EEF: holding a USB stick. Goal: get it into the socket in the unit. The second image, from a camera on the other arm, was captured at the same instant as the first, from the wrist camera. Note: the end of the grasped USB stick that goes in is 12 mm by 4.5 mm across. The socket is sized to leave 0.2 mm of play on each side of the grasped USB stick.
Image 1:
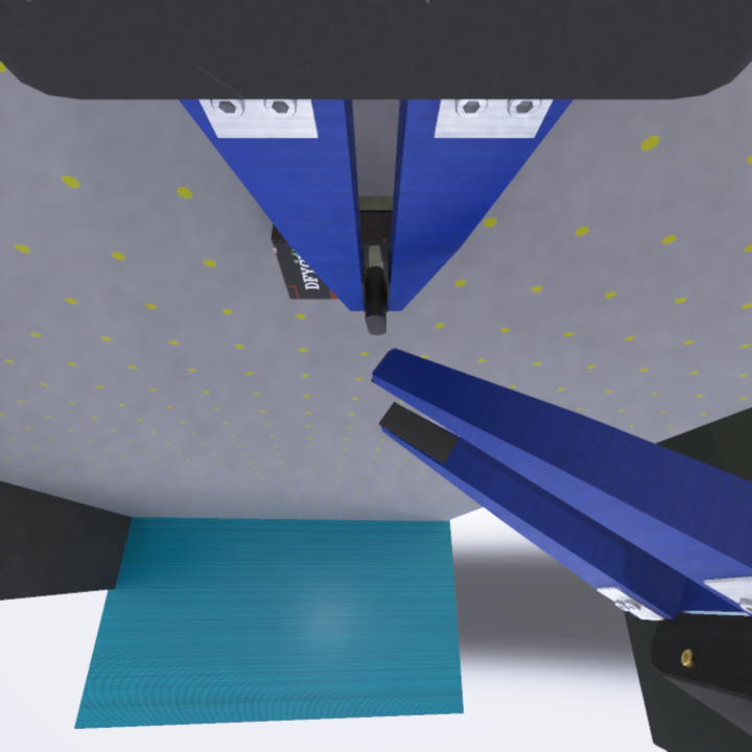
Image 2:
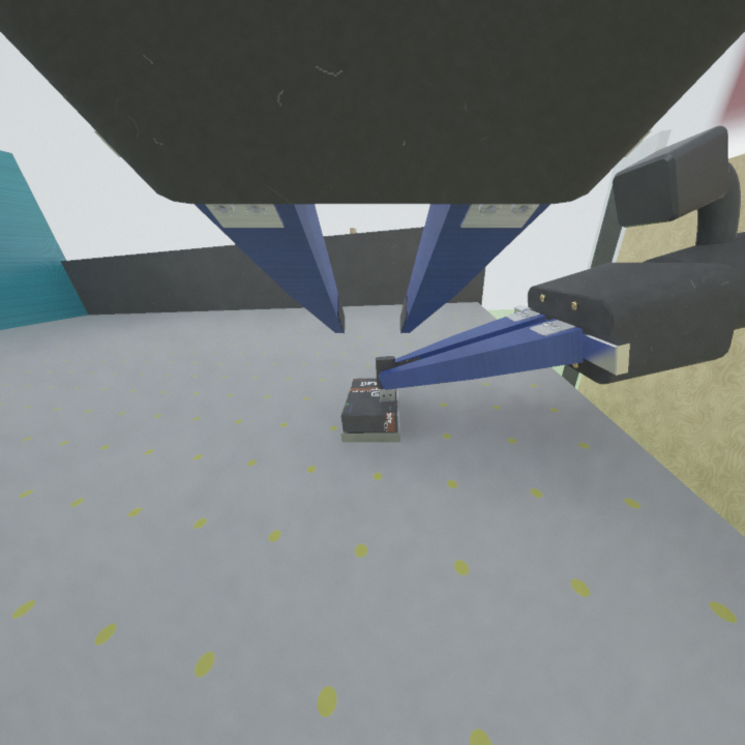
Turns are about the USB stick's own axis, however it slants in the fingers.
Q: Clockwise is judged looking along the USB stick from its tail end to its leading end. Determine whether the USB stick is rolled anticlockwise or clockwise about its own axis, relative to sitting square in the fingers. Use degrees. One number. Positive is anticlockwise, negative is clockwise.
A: 8
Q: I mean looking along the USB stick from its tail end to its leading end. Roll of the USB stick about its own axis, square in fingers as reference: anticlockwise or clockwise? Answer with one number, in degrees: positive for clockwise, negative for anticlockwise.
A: -8
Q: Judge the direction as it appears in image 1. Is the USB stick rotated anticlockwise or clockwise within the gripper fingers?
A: Anticlockwise
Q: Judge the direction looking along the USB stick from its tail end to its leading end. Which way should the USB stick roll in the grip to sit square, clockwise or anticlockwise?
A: Clockwise
